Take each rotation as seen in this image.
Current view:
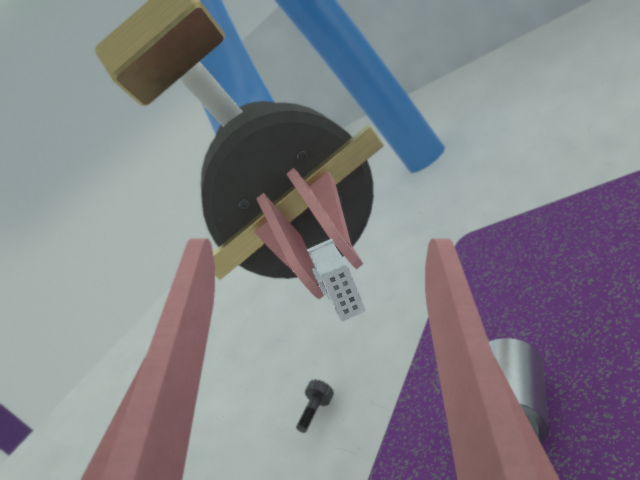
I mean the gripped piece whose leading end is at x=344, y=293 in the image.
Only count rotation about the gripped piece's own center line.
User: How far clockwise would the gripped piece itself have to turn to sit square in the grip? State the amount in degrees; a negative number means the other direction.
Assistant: -16.6
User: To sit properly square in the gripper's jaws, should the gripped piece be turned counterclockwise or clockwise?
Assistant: counterclockwise
